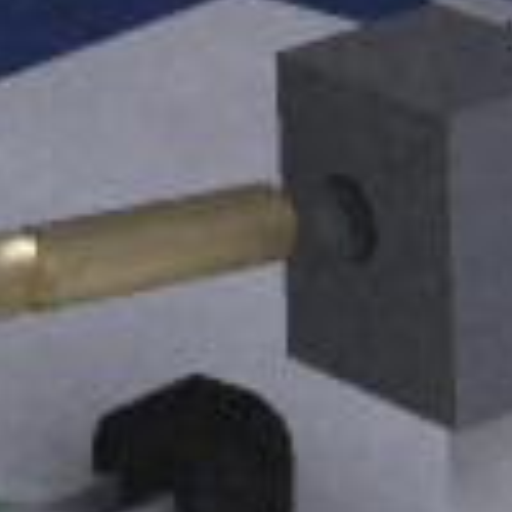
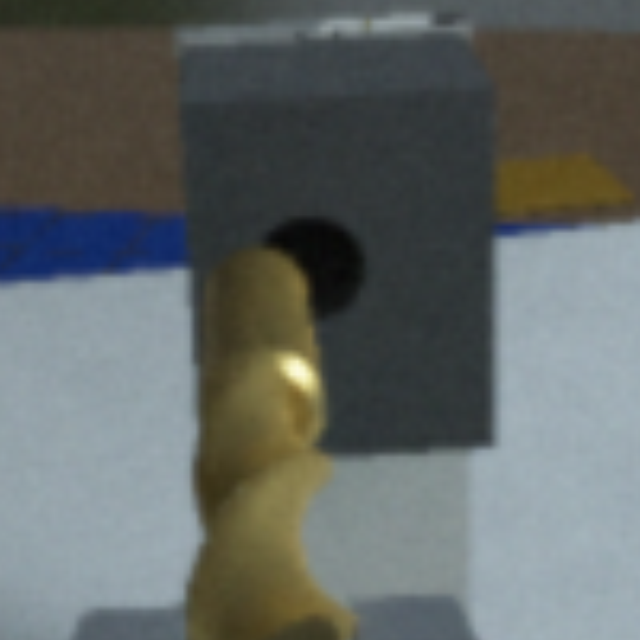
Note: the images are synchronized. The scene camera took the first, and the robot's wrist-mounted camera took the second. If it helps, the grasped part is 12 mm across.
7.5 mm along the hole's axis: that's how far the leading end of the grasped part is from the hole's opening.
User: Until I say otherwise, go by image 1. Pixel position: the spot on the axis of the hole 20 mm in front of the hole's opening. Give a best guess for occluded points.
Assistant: (235, 257)
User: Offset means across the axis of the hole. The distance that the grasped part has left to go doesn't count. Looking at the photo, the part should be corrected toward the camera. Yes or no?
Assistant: Yes
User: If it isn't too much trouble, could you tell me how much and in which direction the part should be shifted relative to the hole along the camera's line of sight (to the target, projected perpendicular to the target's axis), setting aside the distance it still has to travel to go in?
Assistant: 6.0 mm toward the camera
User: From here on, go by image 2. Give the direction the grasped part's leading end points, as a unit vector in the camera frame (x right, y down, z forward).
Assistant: [0.06, -0.08, 0.99]
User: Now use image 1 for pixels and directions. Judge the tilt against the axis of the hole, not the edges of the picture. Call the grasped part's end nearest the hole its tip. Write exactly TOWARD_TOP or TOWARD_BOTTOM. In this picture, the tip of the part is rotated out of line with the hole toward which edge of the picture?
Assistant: TOWARD_BOTTOM
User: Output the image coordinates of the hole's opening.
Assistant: (345, 219)
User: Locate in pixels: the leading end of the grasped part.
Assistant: (274, 221)
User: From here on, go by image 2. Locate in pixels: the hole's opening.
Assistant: (309, 269)
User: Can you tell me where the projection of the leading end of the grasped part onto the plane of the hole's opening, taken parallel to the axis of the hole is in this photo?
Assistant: (253, 272)
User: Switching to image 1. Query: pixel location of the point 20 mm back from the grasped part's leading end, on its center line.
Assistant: (164, 243)
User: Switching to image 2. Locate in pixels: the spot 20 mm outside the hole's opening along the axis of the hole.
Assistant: (317, 332)
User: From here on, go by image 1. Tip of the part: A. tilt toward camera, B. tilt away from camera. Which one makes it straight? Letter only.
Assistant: A
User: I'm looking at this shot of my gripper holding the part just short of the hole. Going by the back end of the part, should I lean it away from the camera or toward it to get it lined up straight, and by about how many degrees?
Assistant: Away from the camera, 3°
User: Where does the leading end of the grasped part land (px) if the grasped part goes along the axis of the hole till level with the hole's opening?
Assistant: (315, 207)
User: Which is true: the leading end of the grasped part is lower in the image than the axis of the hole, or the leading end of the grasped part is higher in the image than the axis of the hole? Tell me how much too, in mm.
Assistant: Higher, 3.0 mm
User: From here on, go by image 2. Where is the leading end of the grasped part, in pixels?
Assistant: (254, 294)
